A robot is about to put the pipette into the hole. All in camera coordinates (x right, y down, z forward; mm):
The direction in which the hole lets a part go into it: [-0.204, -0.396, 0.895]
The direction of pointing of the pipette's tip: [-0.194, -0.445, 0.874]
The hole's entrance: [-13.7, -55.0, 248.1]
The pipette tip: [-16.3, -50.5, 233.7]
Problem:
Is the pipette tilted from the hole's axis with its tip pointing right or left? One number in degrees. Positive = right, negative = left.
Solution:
0.6

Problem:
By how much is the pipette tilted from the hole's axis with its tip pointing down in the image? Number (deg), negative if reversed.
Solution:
-3.0

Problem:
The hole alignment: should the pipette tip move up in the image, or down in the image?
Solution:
down

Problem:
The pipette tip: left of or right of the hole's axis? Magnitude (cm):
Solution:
left, 0.56 cm
